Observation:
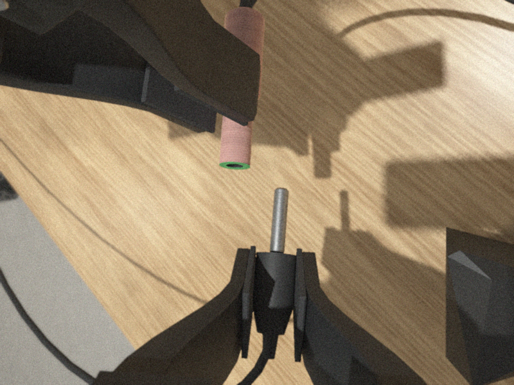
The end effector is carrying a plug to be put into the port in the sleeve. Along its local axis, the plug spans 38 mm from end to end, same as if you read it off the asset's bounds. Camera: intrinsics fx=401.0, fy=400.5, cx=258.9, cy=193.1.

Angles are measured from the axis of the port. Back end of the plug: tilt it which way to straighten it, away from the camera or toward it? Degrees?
Away from the camera, 2°
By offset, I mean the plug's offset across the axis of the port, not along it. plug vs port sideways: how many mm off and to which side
13.0 mm, right
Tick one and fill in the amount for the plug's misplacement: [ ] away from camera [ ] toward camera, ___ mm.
Away from camera, 6.9 mm
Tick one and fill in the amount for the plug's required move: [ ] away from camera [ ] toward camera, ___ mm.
Toward camera, 6.9 mm
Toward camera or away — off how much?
6.9 mm away from the camera.
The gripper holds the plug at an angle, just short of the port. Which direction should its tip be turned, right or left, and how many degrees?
Left, 2 degrees
